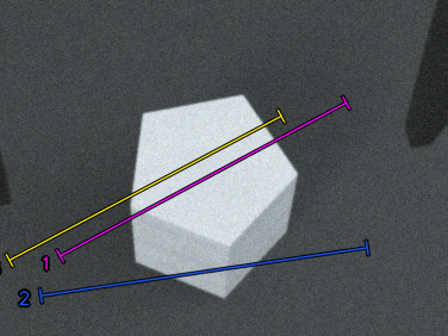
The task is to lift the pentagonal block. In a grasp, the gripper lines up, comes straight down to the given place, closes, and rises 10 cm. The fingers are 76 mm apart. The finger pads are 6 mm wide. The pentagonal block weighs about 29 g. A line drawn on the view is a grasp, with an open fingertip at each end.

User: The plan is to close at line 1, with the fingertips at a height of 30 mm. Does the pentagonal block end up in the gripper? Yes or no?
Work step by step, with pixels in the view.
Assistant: Open fingertips: (60, 255) and (346, 102)
Way in: clear.
The fingers overlap it by 3 mm from their tips.
Width at the pads: 35 mm
Once gripped, the pads press on it head-on.
Weight: about 29 g
Center of mass: (207, 196), 2 mm horizontally from the middle of where it's gripped
The pads can hold that.
Answer: Yes
